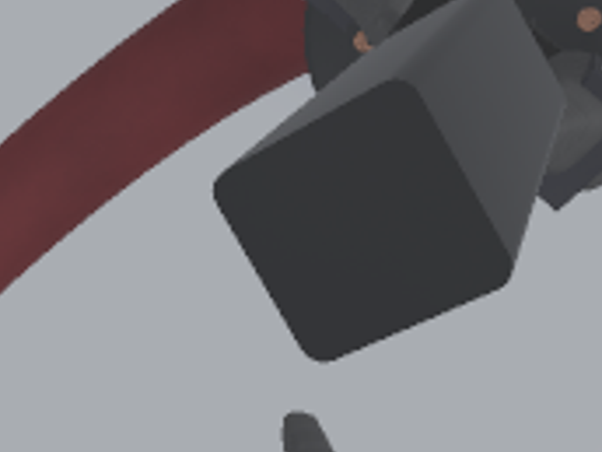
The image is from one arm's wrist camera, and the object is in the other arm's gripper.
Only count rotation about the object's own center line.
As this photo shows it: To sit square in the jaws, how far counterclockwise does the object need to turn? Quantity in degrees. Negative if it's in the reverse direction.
19
